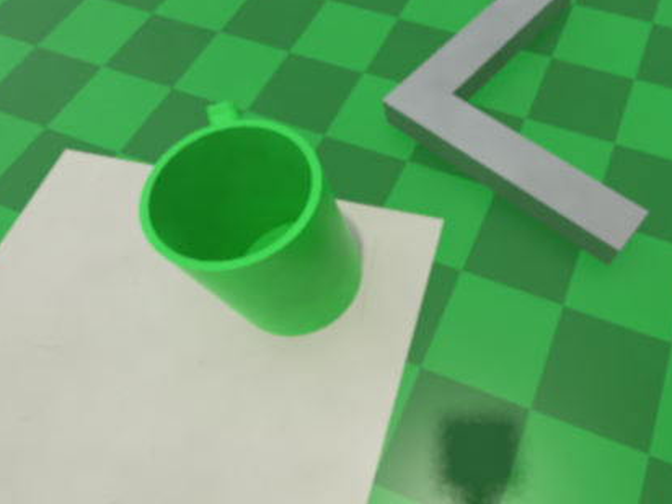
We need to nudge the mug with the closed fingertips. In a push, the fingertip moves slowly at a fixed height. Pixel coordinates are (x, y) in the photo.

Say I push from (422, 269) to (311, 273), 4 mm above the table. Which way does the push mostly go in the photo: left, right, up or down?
left

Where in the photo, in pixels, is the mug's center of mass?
(272, 234)

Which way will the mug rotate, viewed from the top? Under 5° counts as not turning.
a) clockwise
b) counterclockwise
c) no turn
a
